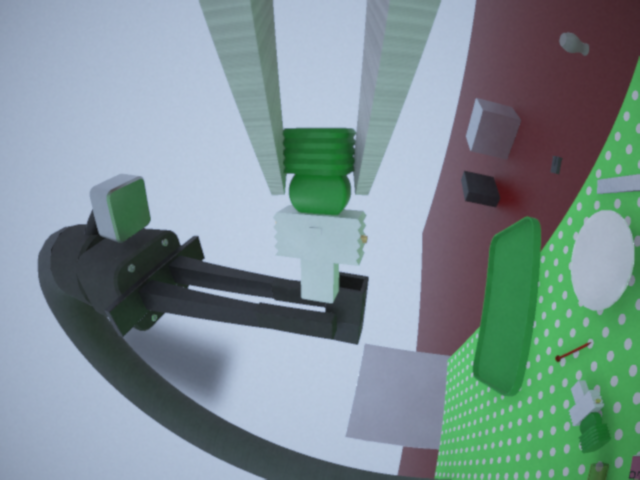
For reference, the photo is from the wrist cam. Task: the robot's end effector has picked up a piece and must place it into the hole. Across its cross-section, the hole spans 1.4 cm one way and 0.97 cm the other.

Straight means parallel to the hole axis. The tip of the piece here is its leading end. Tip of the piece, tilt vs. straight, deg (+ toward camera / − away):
8.6°

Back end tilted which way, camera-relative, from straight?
Away from the camera.

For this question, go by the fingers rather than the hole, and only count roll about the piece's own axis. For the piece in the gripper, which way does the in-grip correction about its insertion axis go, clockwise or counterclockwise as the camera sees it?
counterclockwise

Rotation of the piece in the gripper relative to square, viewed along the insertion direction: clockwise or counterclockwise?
Clockwise

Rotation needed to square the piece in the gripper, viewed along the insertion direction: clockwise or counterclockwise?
Counterclockwise

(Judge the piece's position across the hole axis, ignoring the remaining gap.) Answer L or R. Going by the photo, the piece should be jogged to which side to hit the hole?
R

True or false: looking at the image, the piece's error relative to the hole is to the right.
False

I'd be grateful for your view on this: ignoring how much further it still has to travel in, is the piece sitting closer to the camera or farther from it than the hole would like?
closer

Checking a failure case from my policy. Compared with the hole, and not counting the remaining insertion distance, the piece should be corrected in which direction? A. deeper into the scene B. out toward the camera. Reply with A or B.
A

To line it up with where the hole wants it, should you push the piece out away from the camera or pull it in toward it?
Push out
